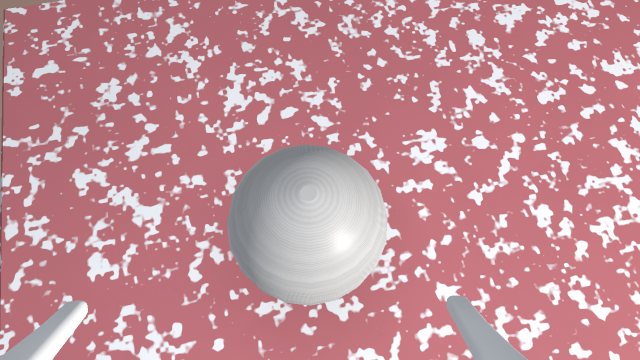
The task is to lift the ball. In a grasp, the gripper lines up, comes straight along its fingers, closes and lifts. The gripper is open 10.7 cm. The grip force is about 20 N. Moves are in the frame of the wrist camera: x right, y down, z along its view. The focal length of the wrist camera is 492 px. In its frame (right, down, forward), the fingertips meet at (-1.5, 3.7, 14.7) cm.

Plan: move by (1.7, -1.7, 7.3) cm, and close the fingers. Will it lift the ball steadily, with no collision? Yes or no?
Yes

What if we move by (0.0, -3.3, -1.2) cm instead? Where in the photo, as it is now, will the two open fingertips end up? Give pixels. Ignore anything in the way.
(66, 199) and (458, 196)

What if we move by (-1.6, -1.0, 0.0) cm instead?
(34, 274) and (395, 270)
